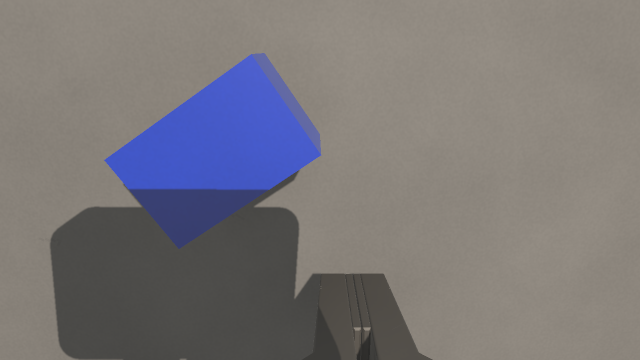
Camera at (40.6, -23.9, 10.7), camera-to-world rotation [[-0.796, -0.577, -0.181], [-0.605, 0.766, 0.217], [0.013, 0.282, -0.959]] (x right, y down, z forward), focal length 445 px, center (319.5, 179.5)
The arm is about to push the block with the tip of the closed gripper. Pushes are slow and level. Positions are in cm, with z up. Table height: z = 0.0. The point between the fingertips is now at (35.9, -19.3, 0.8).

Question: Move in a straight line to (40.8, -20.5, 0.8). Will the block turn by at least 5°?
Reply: Yes.
